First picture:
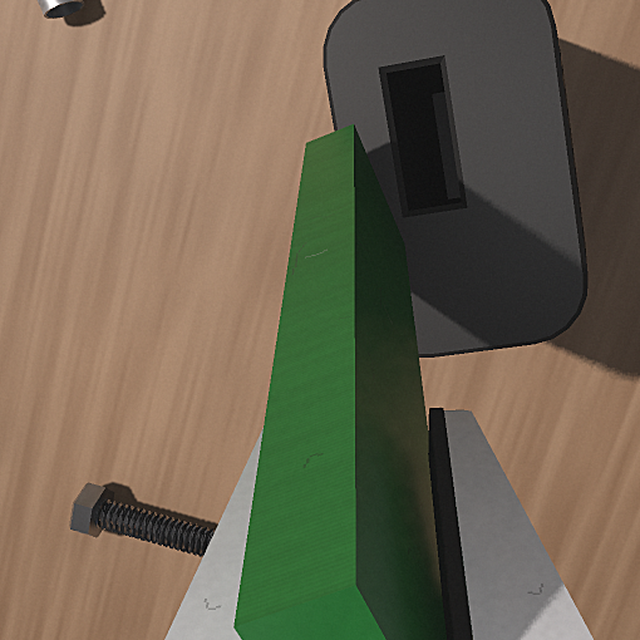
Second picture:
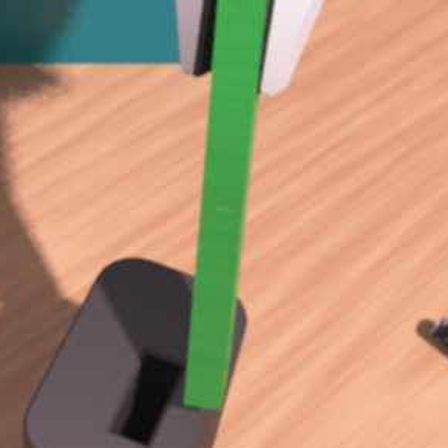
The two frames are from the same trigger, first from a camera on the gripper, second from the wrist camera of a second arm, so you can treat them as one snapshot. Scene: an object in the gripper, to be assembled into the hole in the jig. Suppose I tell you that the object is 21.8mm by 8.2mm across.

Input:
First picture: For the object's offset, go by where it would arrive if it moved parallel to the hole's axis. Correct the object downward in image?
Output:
No
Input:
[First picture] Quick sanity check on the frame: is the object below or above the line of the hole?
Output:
Below
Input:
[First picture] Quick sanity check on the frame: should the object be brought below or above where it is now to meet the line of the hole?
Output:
Above
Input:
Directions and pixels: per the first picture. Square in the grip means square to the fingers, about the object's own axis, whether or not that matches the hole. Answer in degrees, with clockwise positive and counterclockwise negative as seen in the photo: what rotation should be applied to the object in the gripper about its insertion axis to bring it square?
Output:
+21°
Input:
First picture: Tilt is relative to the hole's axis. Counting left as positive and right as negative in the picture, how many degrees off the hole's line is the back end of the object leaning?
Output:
-12°
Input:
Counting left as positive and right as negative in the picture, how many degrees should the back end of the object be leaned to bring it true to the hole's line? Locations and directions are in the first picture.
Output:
12°
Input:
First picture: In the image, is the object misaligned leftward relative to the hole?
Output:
Yes
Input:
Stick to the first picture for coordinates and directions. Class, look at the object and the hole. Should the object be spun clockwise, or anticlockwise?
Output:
clockwise
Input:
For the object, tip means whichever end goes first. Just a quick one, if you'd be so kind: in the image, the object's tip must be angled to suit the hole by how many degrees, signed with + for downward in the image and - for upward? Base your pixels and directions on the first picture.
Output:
+17°
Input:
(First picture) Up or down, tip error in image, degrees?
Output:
Up 17°
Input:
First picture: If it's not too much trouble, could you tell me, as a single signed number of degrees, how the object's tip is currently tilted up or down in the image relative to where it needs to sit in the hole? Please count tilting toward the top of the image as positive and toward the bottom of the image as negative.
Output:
+17°
